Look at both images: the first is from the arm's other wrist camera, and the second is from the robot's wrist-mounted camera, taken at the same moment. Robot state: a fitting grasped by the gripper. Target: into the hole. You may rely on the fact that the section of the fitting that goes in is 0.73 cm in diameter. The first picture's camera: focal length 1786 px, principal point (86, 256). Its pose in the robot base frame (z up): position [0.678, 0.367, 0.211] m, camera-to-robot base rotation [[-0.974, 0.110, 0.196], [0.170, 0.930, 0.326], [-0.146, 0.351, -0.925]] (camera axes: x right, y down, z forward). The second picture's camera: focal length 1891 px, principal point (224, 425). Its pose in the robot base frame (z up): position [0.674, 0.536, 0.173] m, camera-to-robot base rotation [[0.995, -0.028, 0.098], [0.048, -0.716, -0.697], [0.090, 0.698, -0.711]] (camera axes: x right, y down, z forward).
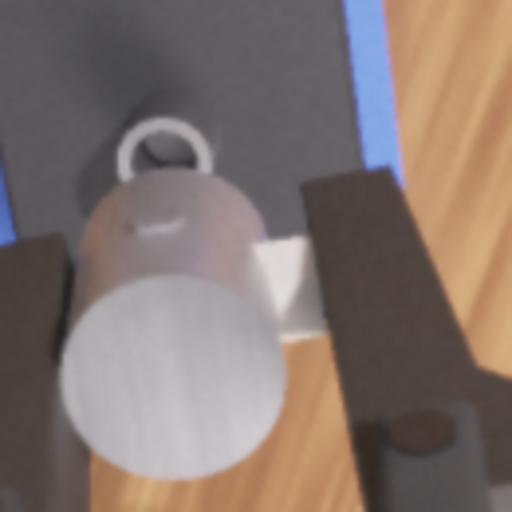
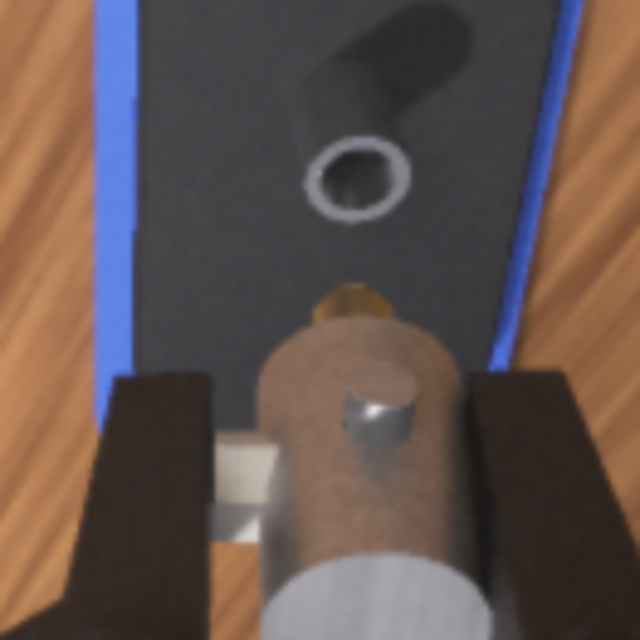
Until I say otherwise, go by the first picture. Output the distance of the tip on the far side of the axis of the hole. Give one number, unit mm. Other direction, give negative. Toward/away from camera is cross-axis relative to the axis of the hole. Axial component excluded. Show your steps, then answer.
The first picture: tip at (175, 214), hole at (164, 163)
The second picture: tip at (352, 305), hole at (358, 179)
Let g be the gap along the axis, d the offset away from the first picture's camera, and s the offset to the right in the first picture
s ≈ 2.8 mm
In the first picture it looks 4.4 mm out along the axis: 0.32 g + 0.95 d - 0.02 s = 4.4
In the second picture it looks 11.0 mm out along the axis: 0.62 g - 0.58 d - 0.53 s = 11.0
Solving: g = 18.6 mm, d = -1.6 mm
So: -1.6

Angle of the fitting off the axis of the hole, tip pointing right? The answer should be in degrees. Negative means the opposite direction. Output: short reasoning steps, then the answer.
Tip at (175, 214)
30 mm back along its center line: (173, 333)
If it were straight, that would be at (139, 332)
The difference has a component of 32.5 px right
At about 11.88 px/mm, that's 32.5 / 11.88 = 2.7 mm
Its back end leans asin(2.7 / 30) = 5° that way, so its tip points left
So: -5

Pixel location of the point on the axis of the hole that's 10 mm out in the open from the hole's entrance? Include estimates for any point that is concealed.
(154, 192)

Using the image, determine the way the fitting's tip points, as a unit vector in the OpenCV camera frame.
[0.05, -0.35, 0.93]

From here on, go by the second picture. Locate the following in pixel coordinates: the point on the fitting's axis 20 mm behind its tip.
(363, 456)

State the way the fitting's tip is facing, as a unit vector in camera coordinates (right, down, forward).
[0.00, -0.69, 0.73]

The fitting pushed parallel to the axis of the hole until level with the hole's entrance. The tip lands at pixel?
(326, 182)

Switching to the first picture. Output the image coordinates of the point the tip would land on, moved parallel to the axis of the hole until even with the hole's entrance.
(192, 158)
